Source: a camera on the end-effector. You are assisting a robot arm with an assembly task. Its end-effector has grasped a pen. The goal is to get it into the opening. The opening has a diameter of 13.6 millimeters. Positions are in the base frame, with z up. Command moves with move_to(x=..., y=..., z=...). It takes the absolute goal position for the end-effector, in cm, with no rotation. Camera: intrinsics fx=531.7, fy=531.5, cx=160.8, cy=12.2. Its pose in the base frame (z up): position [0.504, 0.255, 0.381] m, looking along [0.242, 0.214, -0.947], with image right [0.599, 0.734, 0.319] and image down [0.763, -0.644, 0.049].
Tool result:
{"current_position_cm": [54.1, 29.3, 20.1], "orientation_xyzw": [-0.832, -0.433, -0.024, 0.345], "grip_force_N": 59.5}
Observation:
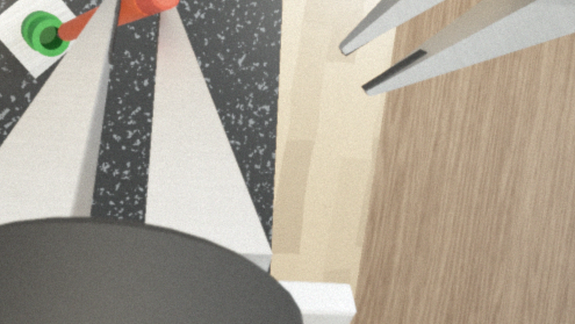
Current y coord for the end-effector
29.3 cm

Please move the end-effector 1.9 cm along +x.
move_to(x=56.0, y=29.3, z=20.1)

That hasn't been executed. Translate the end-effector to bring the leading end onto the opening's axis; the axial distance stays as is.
move_to(x=54.0, y=28.9, z=20.1)
